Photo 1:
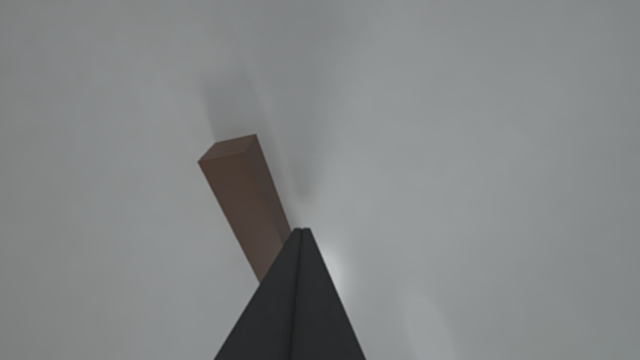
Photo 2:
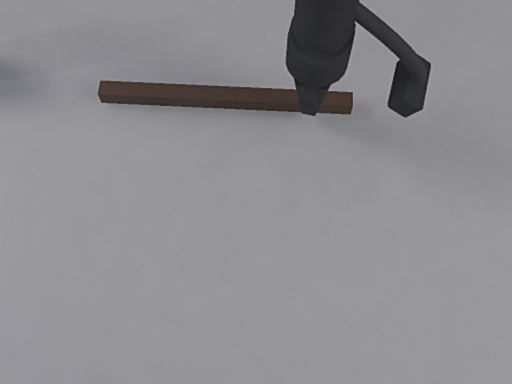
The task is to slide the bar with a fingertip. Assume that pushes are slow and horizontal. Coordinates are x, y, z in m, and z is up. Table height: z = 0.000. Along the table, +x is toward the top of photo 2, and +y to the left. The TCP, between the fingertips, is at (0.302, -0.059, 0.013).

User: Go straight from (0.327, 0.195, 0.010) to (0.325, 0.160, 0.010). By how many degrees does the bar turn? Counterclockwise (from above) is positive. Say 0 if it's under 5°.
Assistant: 0
